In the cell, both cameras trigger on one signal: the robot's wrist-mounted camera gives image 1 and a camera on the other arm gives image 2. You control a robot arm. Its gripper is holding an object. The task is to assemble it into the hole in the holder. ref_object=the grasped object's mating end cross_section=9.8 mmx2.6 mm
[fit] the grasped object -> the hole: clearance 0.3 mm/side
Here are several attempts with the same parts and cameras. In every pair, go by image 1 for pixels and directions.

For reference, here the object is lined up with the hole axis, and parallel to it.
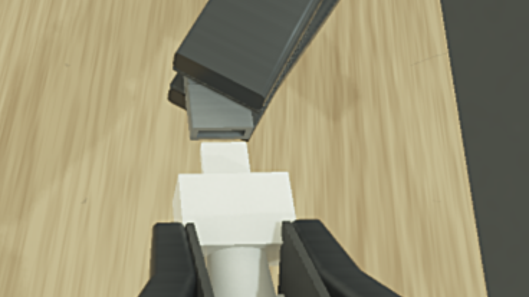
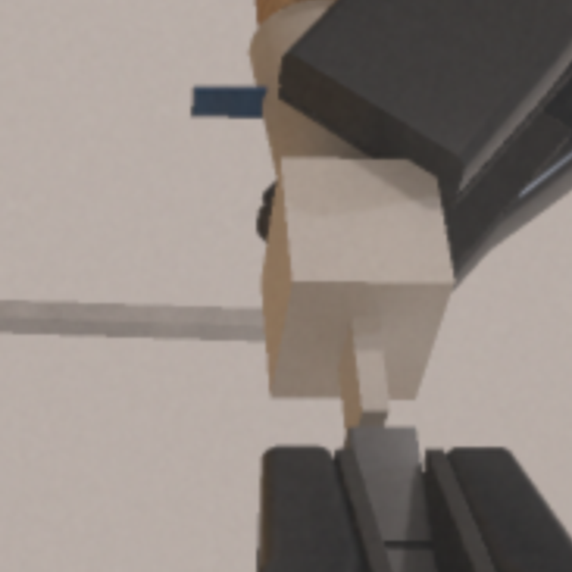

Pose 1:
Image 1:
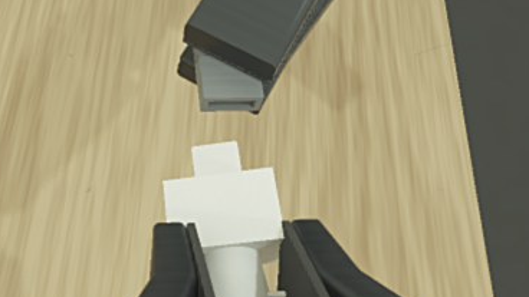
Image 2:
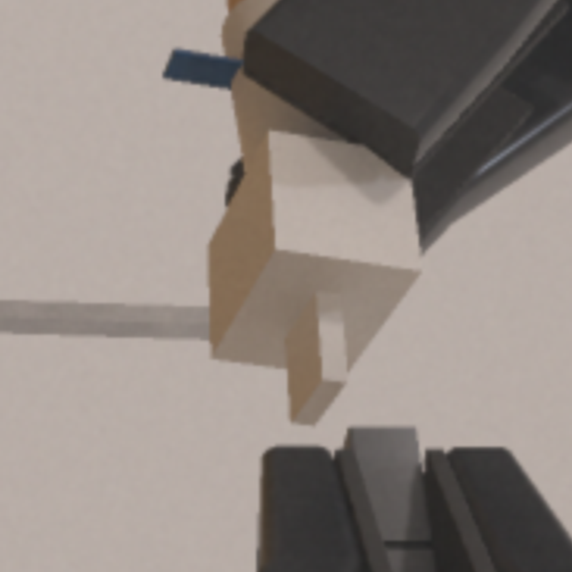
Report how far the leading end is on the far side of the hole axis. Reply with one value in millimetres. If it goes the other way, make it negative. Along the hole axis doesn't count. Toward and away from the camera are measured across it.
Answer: 2.9

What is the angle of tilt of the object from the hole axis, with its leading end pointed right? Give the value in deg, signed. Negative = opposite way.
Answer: -1.1

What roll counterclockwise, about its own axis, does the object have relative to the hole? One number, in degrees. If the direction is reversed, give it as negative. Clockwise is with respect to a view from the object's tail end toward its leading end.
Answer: 12.7

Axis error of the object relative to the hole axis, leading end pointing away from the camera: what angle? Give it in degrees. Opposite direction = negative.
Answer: 1.1

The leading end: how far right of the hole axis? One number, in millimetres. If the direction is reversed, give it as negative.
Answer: -4.8

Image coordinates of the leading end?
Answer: (214, 146)

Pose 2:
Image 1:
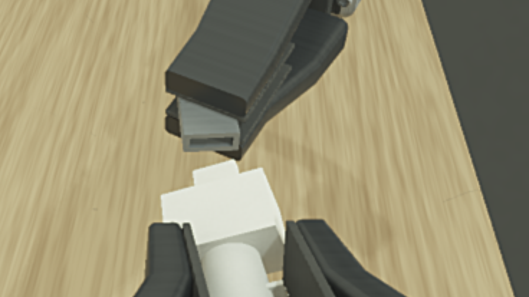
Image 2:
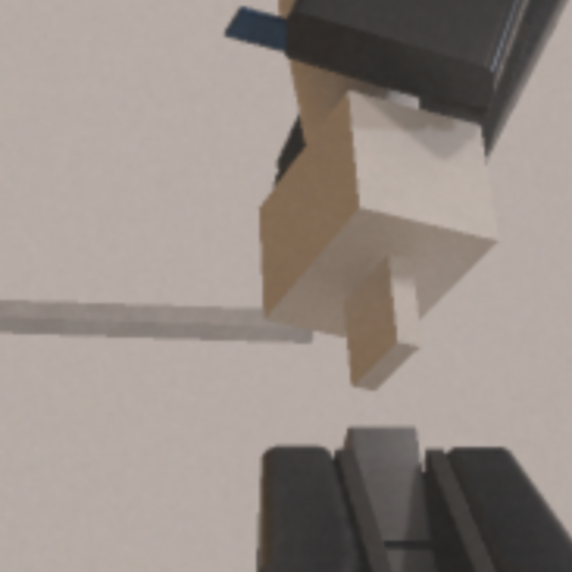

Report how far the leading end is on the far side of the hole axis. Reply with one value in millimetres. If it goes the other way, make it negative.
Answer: -2.6

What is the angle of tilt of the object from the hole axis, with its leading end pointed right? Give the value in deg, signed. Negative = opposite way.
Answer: -0.5

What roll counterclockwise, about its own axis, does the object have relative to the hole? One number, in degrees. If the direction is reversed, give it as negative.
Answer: 19.2

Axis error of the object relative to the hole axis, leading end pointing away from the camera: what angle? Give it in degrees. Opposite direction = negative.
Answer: 1.5

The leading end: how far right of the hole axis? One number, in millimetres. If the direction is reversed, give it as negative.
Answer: -0.1

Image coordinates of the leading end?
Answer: (215, 168)

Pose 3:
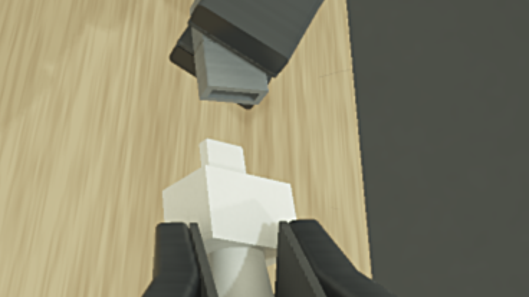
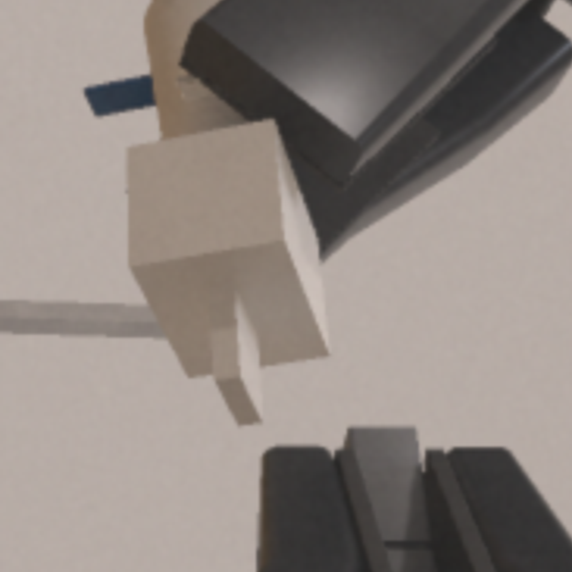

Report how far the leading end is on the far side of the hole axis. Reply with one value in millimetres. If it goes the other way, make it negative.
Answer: 11.5

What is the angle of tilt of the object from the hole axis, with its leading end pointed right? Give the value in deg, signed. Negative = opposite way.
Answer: 0.0

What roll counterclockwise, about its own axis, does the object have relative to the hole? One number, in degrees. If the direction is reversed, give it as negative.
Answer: -18.1

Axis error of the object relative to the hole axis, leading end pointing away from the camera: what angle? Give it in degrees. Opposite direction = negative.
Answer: 0.1

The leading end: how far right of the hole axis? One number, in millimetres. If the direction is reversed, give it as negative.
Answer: -4.1

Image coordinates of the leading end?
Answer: (220, 145)
